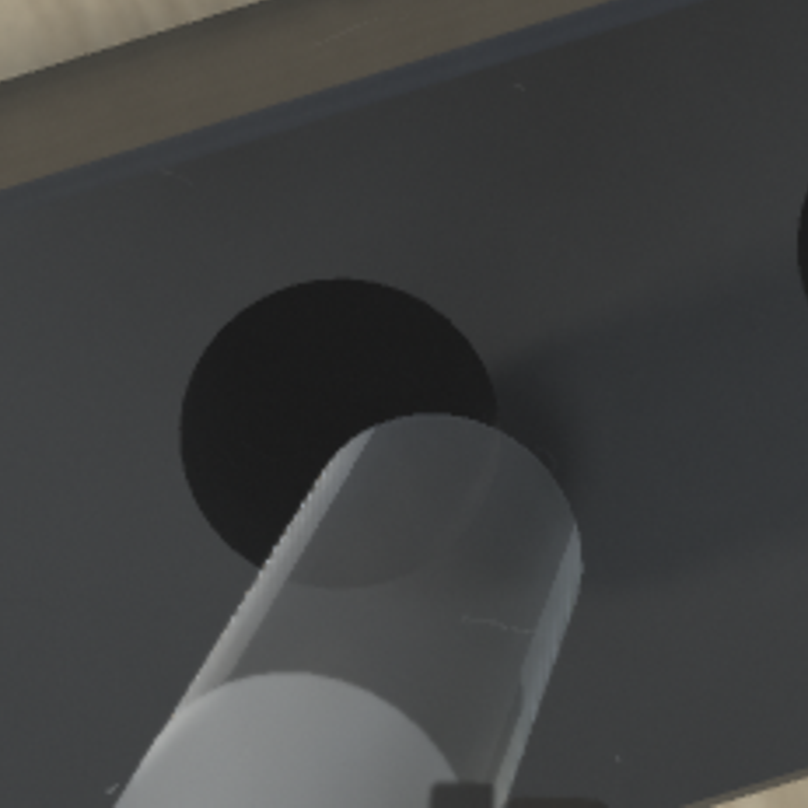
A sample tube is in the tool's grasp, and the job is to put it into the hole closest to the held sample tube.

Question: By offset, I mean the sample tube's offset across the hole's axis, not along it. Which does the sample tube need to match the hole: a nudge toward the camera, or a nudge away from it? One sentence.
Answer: It needs a nudge toward the camera.
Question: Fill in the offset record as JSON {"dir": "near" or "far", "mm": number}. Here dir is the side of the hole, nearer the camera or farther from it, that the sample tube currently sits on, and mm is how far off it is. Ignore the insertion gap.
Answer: {"dir": "far", "mm": 2.9}
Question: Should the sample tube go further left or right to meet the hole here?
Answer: left
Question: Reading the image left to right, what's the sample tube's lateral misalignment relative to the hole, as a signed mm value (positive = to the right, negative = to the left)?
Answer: +5.3 mm
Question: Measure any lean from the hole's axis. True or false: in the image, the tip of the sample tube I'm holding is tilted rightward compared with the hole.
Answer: True
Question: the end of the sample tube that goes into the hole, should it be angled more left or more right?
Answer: left
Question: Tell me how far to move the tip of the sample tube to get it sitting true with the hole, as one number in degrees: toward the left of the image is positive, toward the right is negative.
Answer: 9.3°
